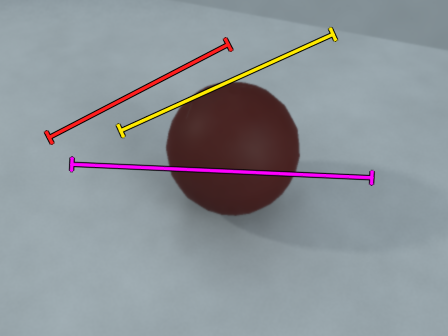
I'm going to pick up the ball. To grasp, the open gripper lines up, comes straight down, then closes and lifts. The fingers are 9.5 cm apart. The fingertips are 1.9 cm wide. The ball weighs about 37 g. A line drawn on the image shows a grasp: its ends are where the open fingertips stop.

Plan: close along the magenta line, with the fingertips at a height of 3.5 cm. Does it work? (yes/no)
no
